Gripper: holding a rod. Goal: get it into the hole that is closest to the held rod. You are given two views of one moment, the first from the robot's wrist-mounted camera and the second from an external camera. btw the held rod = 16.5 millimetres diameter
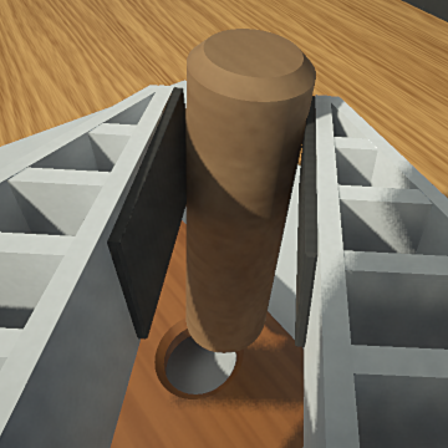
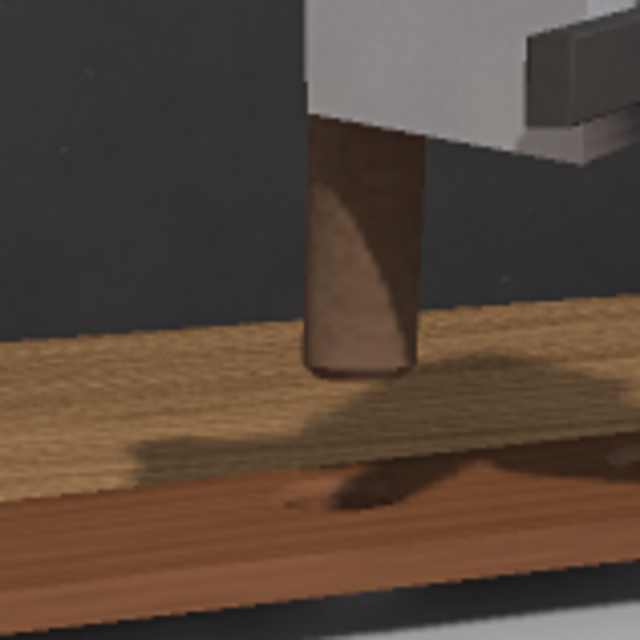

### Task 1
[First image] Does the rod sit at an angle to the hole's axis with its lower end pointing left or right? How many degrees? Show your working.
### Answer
Lower end at [225, 319]
50 mm back along its center line: [245, 135]
If it were straight, that would be at [211, 131]
The difference has a component of 32.5 px right
At about 7.02 px/mm, that's 32.5 / 7.02 = 4.6 mm
Its top leans asin(4.6 / 50) = 5° that way, so its lower end points left
Final answer: 5 degrees left
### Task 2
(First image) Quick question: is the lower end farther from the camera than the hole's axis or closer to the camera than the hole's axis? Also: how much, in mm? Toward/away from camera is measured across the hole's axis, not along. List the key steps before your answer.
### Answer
The first image: lower end at [225, 319], hole at [199, 353]
The second image: lower end at [358, 377], hole at [338, 494]
Let g be the gap along the axis, d the offset away from the first image's camera, and s the offset to the right in the first image
s ≈ 6.4 mm
In the first image it looks 5.2 mm out along the axis: 0.46 g + 0.88 d - 0.05 s = 5.2
In the second image it looks 16.6 mm out along the axis: 0.97 g + 0.04 d + 0.23 s = 16.6
Solving: g = 15.7 mm, d = -1.9 mm
Final answer: 1.9 mm closer
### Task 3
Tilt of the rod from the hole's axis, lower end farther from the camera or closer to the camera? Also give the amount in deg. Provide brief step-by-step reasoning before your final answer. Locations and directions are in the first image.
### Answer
Lower end at [225, 319]
50 mm back along its center line: [245, 135]
If it were straight, that would be at [211, 131]
The difference has a component of 6.0 px closer to the camera
At about 4.26 px/mm, that's 6.0 / 4.26 = 1.4 mm
Its top leans asin(1.4 / 50) = 2° that way, so its lower end points farther from the camera
Final answer: 2 degrees farther
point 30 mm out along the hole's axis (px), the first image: [188, 276]
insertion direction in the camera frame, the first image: [-0.06, 0.77, 0.63]
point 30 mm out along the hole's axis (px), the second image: [336, 283]
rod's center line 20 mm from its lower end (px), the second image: [363, 233]
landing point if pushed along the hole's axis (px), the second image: [359, 484]
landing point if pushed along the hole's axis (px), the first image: [228, 355]
